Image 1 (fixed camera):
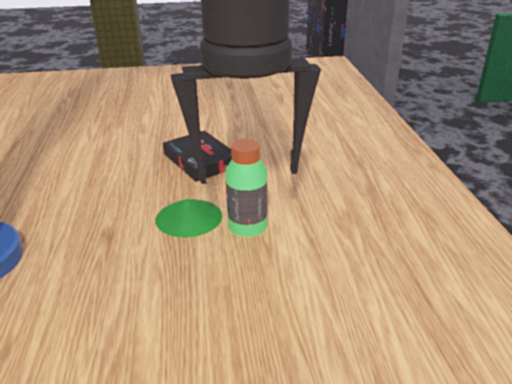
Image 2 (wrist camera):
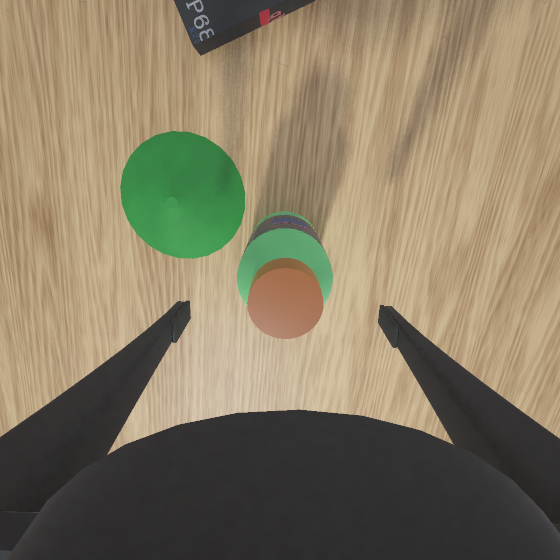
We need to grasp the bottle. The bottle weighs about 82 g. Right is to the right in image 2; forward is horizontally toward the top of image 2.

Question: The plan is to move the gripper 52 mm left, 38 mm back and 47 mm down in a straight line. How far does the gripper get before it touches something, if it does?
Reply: All the way
